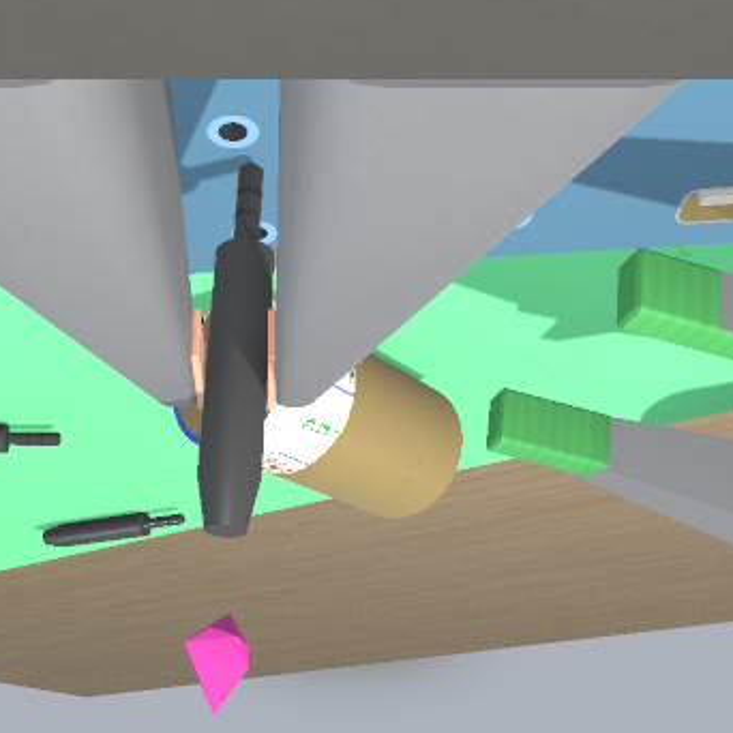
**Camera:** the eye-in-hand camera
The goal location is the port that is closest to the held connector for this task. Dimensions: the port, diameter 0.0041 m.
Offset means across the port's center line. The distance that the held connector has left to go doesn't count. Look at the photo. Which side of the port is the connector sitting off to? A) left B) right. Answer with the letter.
B

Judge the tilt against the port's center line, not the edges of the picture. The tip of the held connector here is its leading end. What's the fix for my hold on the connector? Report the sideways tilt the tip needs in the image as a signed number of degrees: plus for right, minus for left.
-3°

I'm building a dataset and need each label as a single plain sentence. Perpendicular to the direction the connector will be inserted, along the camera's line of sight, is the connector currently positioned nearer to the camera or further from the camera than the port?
It is positioned further from the camera.

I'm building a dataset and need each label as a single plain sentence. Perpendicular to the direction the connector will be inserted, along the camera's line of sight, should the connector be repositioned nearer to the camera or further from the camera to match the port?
It should be repositioned nearer to the camera.

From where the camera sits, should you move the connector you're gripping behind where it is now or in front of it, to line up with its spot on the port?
In front
